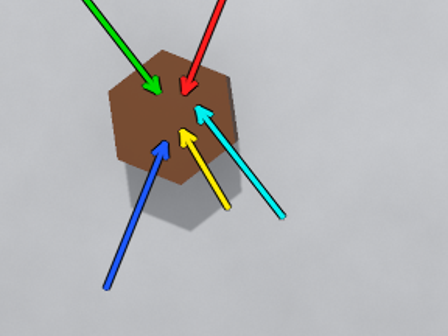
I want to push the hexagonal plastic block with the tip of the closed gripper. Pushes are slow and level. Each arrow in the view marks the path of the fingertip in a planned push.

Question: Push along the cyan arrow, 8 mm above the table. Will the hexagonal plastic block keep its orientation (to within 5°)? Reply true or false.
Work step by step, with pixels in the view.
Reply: The push goes from (282, 216) to (198, 108).
In the view, it goes mostly up.
The center of mass is at (175, 116).
The push's line passes right of the center of mass.
Pushing up, right of the center of mass, turns it counterclockwise.
Answer: false
